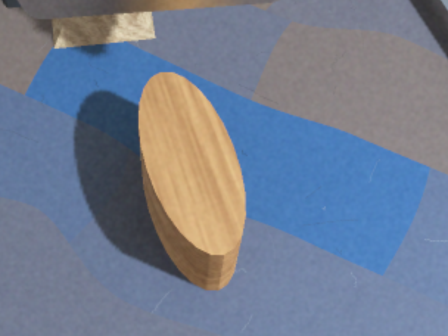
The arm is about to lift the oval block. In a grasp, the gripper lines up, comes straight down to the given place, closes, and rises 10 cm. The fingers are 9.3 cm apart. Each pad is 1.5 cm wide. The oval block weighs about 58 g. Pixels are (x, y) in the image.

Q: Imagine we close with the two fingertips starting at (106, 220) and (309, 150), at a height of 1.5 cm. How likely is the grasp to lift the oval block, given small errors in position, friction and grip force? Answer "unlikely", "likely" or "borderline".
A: likely
